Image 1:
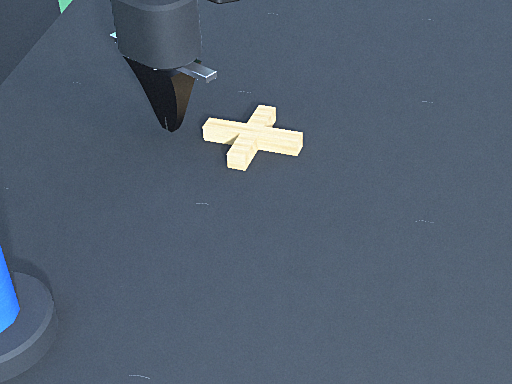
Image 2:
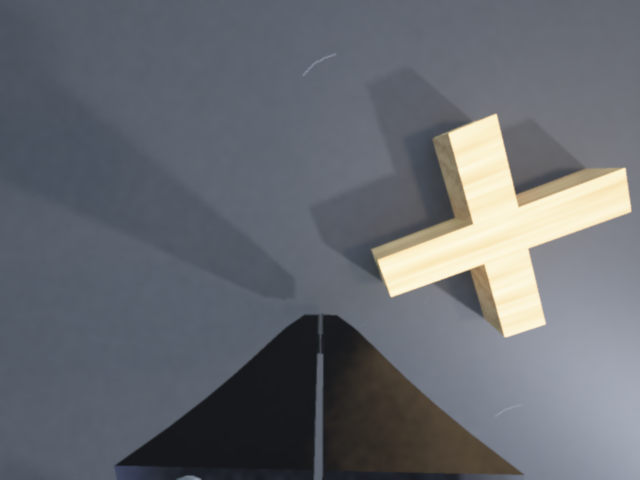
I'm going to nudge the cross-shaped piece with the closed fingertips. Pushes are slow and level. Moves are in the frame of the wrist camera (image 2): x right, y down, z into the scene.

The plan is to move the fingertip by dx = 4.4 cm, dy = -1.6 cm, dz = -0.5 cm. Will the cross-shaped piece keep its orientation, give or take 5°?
Yes.
